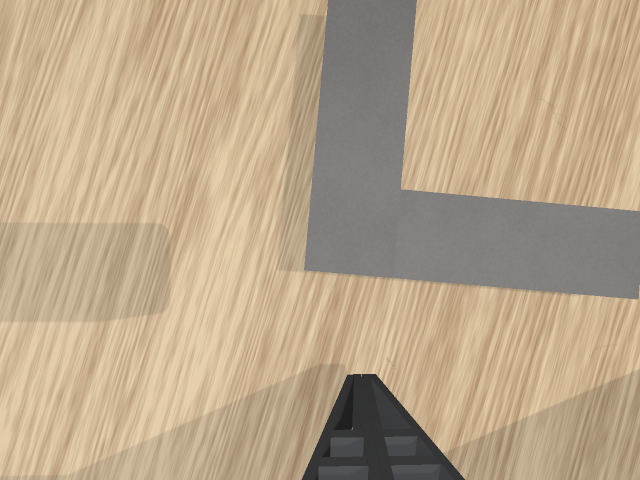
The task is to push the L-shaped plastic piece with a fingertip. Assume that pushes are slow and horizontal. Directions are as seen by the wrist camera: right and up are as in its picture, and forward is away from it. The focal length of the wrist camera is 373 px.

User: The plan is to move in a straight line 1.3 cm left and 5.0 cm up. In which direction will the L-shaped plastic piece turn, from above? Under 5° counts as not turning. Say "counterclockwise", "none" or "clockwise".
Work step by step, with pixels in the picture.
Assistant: The push goes from [360, 399] to [314, 220].
In the picture, it goes mostly up.
The center of mass is at [426, 187].
The push's line passes left of the center of mass.
Pushing up, left of the center of mass, turns it clockwise.
Answer: clockwise
